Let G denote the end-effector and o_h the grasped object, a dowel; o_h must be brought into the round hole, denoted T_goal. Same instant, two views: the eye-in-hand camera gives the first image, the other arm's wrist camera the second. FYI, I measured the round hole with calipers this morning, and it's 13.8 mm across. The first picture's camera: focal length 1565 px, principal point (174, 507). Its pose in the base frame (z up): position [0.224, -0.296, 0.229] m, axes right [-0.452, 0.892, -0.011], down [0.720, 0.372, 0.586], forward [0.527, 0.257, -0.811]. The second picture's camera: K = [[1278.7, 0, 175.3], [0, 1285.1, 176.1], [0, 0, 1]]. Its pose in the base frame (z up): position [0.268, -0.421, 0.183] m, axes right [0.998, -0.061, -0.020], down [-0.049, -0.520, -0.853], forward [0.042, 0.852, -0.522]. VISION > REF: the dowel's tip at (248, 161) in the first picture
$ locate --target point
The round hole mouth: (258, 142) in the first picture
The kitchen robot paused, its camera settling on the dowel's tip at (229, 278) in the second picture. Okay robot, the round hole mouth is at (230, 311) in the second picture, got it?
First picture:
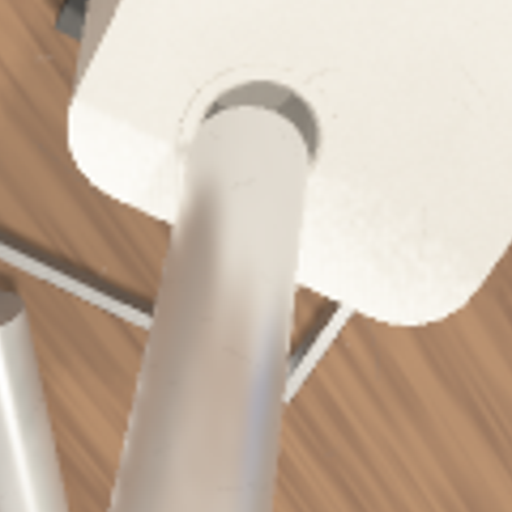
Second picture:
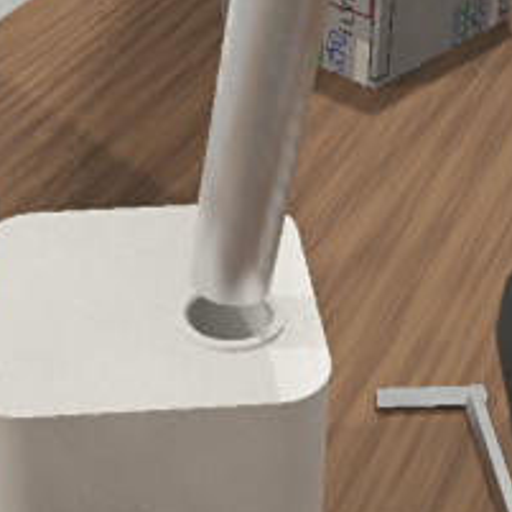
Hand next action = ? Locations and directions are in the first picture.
Tilt the dowel's back end 6.5° to the right and 5.2° nearer to the camera, pivoting on its leading end. Shift the dowel 1.3 mm to the right and 1.1 mm further from the camera. Then push it straight in.
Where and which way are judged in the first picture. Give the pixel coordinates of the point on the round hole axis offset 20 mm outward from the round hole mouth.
(264, 216)
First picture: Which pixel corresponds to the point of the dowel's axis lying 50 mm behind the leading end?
(202, 442)
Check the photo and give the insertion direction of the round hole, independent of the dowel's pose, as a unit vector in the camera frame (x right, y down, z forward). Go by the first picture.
[0.01, -0.59, 0.81]
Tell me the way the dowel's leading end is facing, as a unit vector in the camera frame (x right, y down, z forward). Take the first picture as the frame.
[0.11, -0.66, 0.74]
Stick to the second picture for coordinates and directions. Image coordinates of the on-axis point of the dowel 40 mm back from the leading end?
(270, 52)
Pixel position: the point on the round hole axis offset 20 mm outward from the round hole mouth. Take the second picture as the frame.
(230, 206)
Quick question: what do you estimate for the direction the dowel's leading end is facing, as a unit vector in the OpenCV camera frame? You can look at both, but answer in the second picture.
[-0.12, 0.83, 0.55]
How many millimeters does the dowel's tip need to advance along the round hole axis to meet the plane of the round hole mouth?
7.8 mm
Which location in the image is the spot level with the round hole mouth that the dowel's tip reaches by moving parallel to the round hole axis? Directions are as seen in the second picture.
(229, 318)
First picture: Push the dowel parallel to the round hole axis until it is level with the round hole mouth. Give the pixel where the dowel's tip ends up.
(246, 134)
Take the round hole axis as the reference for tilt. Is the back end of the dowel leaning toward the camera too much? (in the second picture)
Yes
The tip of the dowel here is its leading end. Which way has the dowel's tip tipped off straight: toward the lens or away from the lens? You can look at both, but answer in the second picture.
Away from the lens, by 1.9°.
